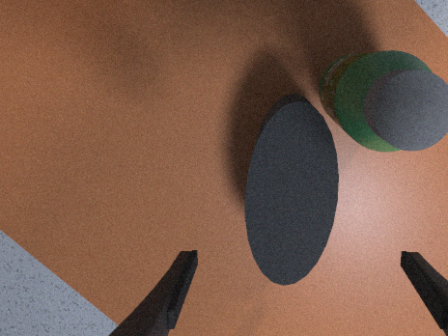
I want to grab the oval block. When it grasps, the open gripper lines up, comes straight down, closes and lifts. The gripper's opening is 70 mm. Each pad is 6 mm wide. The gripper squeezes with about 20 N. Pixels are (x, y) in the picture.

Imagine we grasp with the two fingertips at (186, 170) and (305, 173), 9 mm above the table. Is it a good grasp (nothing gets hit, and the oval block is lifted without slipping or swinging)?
No.
